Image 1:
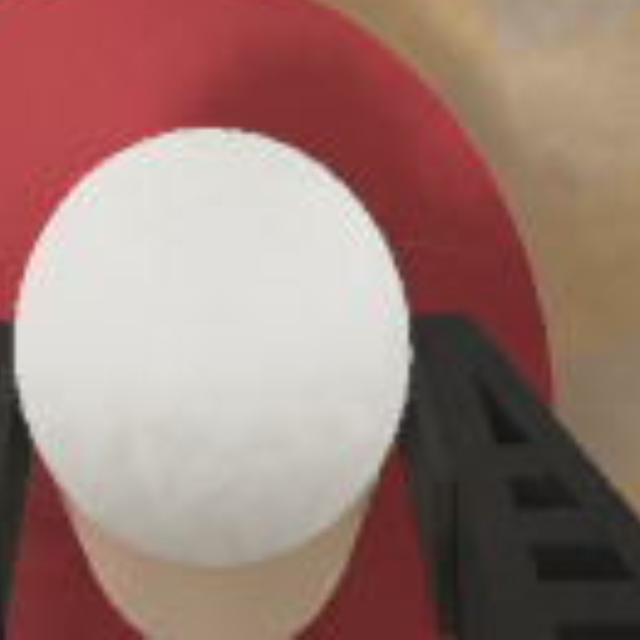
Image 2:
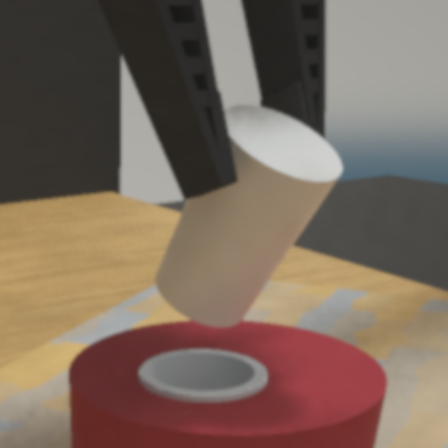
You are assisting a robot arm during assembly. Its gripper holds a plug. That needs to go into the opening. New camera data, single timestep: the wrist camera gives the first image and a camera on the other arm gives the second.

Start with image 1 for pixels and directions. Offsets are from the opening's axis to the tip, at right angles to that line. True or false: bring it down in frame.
False
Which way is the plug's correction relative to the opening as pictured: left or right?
Right
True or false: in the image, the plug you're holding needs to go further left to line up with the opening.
False
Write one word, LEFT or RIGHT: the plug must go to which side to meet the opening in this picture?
RIGHT
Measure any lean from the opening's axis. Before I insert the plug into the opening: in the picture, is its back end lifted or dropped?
Lifted
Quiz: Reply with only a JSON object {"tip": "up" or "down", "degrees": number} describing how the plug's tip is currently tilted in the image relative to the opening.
{"tip": "down", "degrees": 29}
